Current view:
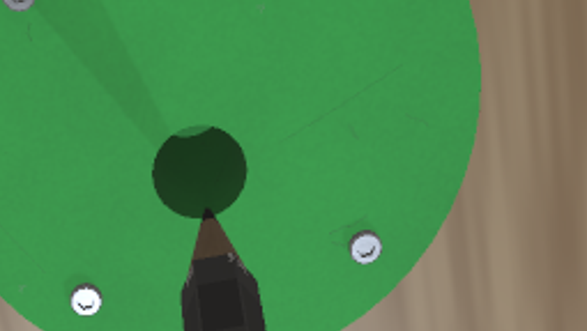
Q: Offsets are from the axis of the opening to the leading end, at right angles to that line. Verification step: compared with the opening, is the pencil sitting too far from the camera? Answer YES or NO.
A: YES

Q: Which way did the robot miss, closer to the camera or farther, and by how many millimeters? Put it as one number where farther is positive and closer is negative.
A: +4.9 mm

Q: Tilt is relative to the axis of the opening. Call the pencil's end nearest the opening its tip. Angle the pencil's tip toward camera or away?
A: away

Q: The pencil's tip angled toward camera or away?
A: toward
